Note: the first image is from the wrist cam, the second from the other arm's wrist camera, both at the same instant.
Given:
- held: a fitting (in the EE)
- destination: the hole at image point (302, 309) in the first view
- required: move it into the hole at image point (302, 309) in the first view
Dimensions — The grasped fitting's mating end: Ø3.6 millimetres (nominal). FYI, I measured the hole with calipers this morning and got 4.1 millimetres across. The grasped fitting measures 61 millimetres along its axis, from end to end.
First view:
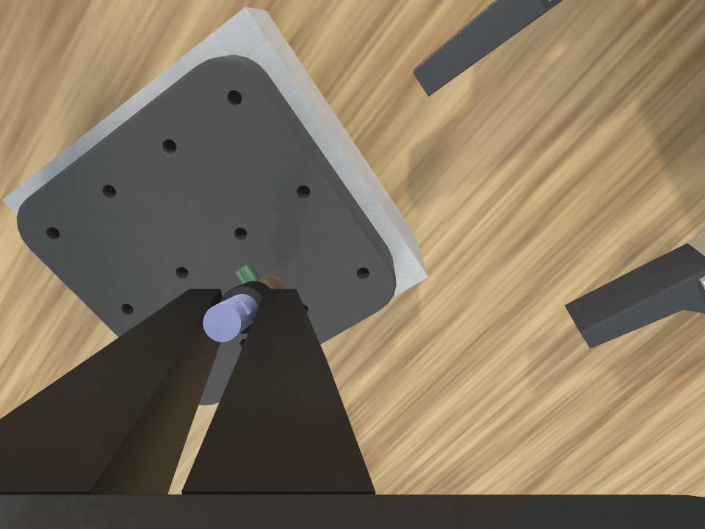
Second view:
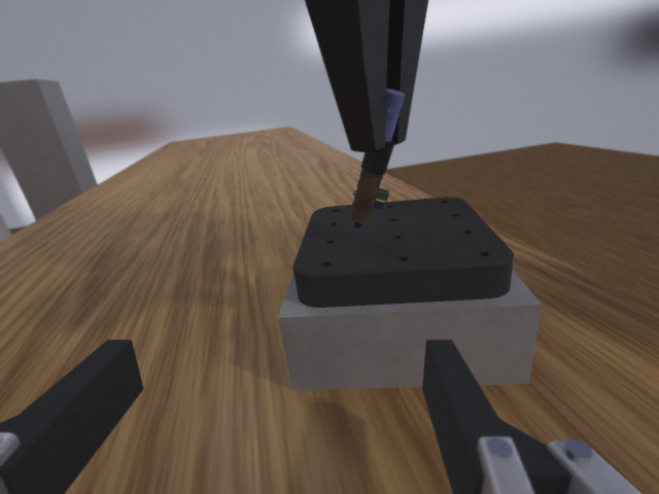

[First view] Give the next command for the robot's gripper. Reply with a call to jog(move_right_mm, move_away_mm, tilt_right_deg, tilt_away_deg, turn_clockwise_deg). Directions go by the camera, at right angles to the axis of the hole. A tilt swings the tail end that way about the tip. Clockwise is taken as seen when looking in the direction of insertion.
jog(10.7, 8.5, 6, 21, 0)
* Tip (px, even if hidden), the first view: x=272, y=290
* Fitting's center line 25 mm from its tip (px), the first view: x=257, y=300
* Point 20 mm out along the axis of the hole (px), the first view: x=296, y=343
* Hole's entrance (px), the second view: x=330, y=242
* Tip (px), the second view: x=357, y=226
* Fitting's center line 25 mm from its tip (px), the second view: x=370, y=179
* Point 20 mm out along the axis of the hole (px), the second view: x=325, y=202
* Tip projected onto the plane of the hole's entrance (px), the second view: x=358, y=239
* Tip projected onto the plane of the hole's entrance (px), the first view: x=275, y=280
